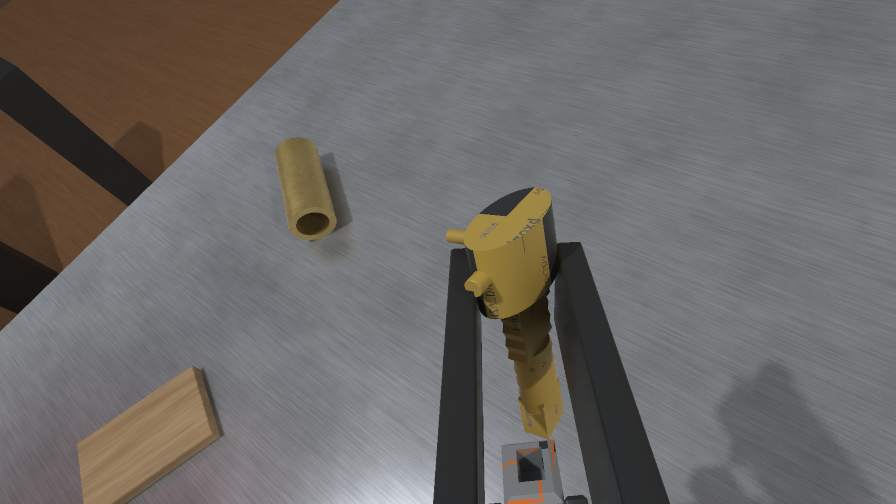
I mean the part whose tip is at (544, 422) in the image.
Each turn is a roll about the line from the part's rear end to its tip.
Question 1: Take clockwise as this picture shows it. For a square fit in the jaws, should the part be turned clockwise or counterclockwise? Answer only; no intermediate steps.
Counterclockwise

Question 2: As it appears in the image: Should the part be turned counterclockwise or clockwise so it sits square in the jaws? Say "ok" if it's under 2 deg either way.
Counterclockwise

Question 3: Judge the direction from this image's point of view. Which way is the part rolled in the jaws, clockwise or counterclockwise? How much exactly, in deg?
31 deg clockwise

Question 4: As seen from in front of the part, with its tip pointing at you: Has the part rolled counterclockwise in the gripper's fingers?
Yes
